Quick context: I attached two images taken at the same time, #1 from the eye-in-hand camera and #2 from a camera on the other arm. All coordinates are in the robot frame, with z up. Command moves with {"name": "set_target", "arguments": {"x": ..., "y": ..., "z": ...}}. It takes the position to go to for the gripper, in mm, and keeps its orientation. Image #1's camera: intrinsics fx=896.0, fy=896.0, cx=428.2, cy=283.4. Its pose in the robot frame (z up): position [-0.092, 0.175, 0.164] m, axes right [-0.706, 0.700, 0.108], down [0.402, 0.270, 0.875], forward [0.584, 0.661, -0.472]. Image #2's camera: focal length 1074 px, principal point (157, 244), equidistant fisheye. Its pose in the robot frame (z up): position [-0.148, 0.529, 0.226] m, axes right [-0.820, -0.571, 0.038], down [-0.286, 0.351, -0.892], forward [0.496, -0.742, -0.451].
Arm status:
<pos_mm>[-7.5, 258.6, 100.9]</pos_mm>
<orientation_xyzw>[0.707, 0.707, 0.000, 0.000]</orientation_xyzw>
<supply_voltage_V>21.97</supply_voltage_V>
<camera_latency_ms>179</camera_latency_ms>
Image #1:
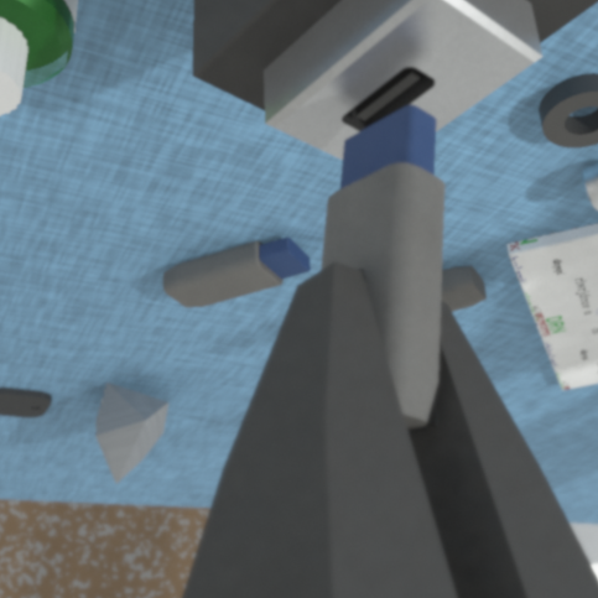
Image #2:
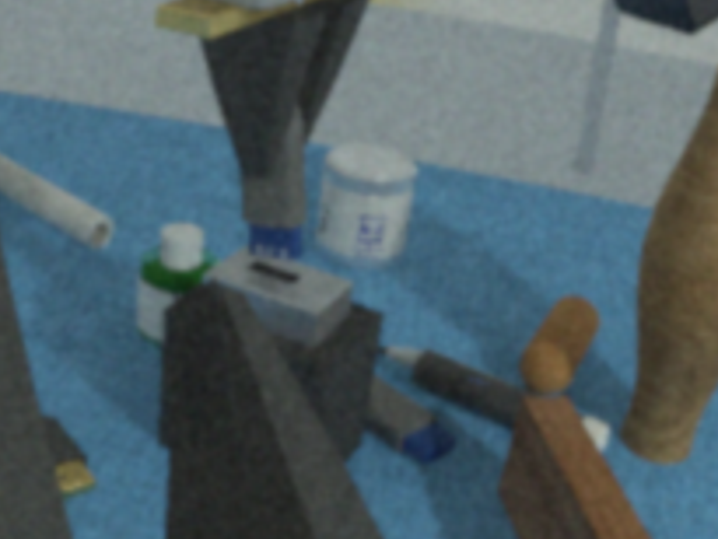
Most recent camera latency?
179 ms
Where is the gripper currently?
[-7.5, 258.6, 100.9]
